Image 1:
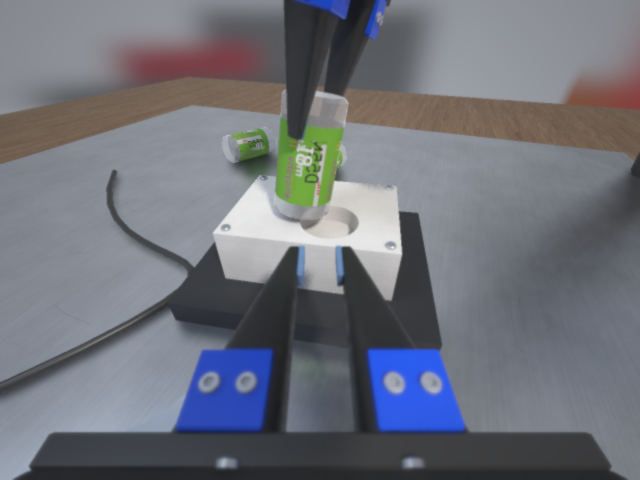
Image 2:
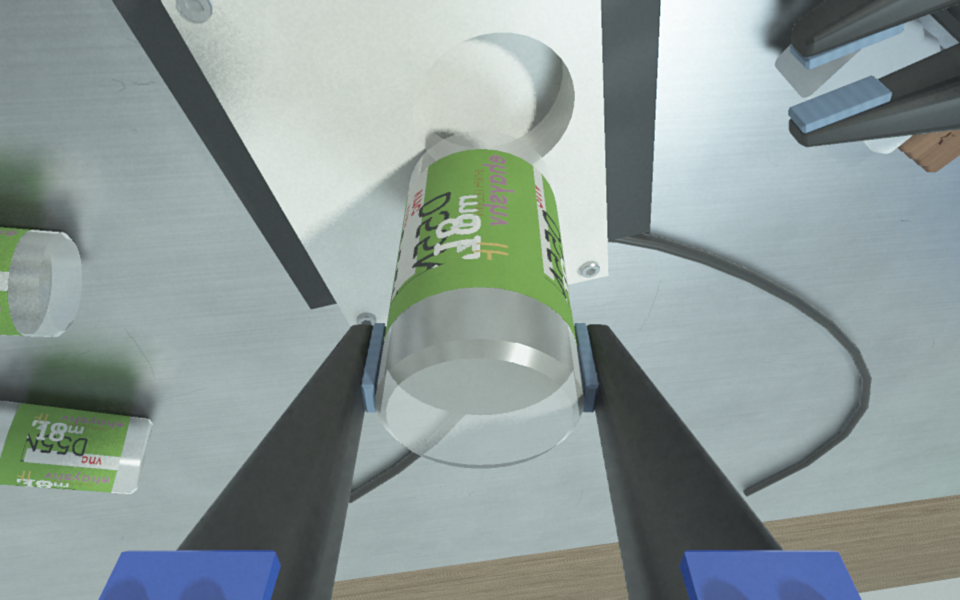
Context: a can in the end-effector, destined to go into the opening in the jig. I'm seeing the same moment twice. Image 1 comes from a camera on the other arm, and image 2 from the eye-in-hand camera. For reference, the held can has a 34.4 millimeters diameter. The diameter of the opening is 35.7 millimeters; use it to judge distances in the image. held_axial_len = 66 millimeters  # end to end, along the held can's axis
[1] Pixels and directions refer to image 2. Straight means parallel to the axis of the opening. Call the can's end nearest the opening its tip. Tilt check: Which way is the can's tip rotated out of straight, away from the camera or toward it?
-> The tip is rotated 7.7° away from the camera.
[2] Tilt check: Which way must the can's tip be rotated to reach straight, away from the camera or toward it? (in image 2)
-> The tip must be rotated 7.7° toward the camera.
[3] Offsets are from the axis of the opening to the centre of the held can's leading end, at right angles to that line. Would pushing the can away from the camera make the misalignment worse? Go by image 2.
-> Yes
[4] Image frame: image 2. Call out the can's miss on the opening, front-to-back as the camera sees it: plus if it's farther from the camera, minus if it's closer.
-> +19 mm
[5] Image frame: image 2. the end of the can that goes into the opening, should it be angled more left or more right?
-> left
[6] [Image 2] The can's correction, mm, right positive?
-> 7 mm
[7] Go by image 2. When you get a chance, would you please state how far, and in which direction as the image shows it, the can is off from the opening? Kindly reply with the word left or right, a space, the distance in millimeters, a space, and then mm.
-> left 7 mm
